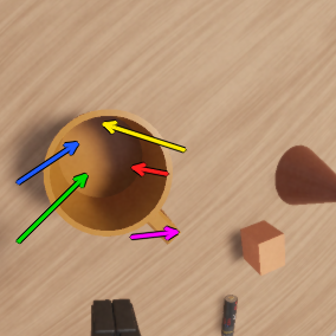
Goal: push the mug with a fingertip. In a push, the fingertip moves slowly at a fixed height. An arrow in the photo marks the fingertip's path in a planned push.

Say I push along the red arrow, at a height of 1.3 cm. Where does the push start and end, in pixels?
From (166, 173) to (133, 167)

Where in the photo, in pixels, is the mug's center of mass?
(109, 168)

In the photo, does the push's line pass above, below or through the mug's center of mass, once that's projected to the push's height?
Through it

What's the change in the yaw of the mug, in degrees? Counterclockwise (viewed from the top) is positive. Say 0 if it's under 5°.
0
